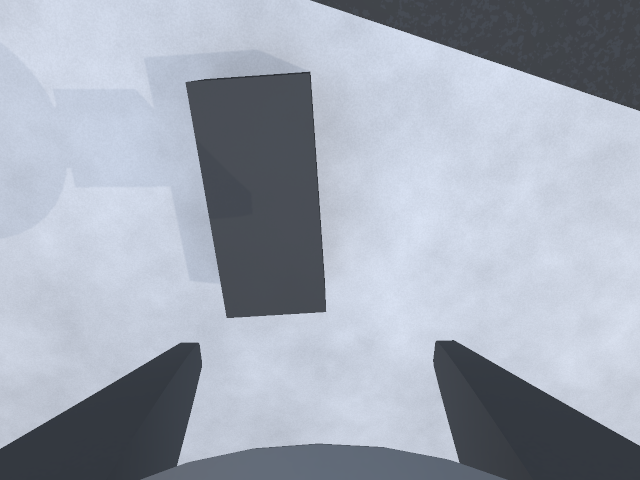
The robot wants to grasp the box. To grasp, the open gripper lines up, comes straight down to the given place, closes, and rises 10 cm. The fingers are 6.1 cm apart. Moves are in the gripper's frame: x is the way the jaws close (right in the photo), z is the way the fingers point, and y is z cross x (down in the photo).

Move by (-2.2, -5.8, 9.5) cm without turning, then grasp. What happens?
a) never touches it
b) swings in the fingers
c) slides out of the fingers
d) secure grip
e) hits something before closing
d

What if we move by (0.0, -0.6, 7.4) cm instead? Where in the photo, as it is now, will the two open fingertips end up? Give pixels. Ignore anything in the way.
(243, 229) and (389, 228)

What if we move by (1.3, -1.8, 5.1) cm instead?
(267, 221) and (439, 220)

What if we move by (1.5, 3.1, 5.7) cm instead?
(279, 327) and (427, 326)
